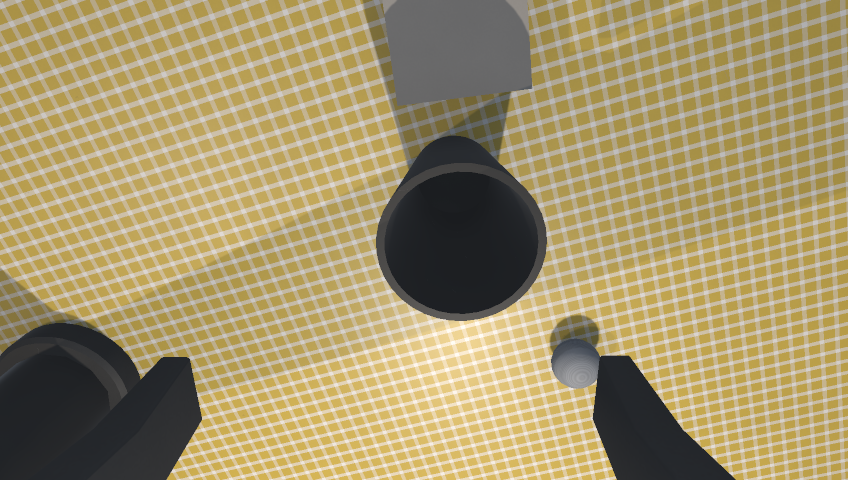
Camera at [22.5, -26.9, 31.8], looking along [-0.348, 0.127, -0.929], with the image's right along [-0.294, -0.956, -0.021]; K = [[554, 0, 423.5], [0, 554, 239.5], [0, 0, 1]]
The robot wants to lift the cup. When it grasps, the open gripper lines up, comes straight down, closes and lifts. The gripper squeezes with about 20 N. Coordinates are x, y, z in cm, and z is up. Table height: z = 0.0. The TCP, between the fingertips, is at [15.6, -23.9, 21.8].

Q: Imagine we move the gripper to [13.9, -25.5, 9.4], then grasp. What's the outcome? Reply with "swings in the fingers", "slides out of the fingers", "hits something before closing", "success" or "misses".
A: success

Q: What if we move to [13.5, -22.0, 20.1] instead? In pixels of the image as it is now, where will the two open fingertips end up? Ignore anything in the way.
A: [192, 431] and [521, 431]

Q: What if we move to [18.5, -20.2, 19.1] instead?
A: [60, 265] and [400, 262]

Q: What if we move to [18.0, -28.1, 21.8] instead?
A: [338, 244] and [791, 239]

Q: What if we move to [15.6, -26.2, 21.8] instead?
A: [295, 364] and [708, 362]

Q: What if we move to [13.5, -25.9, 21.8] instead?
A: [318, 444] and [705, 444]

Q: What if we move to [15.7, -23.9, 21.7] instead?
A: [196, 382] and [593, 380]

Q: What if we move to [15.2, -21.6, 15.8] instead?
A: [213, 302] and [478, 300]
